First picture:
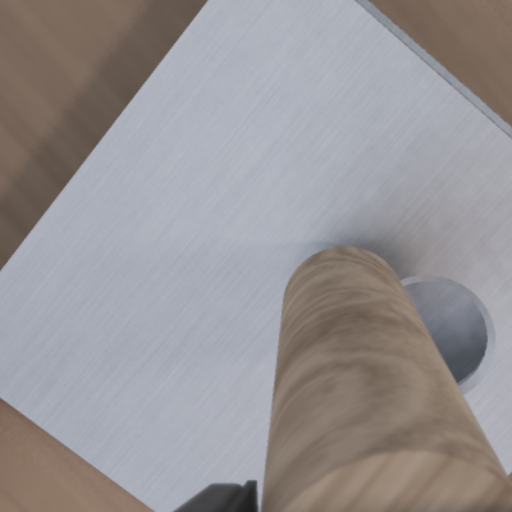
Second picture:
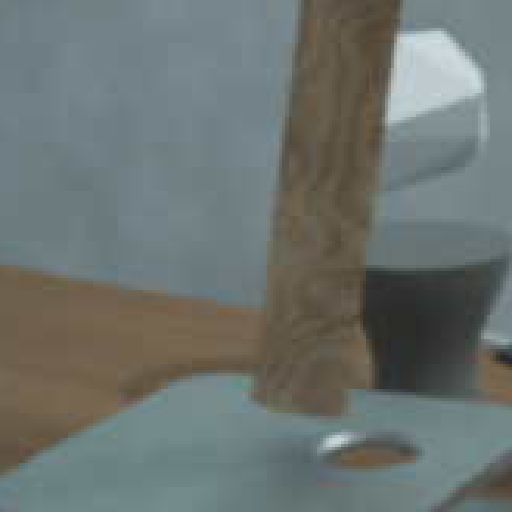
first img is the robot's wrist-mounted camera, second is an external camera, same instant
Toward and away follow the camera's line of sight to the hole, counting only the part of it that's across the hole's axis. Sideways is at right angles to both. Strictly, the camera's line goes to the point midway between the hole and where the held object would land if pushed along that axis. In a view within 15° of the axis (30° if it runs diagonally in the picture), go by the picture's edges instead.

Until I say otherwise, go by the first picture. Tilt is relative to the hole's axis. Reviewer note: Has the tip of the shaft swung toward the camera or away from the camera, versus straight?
The tip has swung 8.6° away from the camera.
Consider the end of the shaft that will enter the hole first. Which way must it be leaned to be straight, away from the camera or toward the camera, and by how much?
Toward the camera, 8.6°
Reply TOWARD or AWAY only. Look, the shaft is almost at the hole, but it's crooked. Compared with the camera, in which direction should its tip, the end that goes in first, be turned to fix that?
TOWARD
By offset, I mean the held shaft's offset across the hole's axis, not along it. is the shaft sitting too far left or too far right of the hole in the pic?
too far left
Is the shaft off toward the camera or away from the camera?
toward the camera
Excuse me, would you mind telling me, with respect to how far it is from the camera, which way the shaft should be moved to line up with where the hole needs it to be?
Farther from the camera
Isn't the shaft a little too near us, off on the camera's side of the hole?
Yes
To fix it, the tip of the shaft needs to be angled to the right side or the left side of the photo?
It needs to be angled to the right side.
